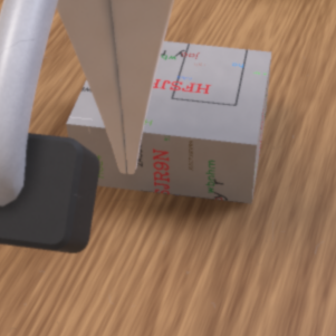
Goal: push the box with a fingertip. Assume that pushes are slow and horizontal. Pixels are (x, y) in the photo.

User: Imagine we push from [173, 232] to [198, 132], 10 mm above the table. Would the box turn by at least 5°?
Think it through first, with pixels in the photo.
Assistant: In the photo, it goes mostly up.
The center of mass is at [176, 115]. Projected to the push's height, it's at [176, 129].
The push's line passes right of the center of mass.
Pushing up, right of the center of mass, turns it counterclockwise.
Answer: Yes
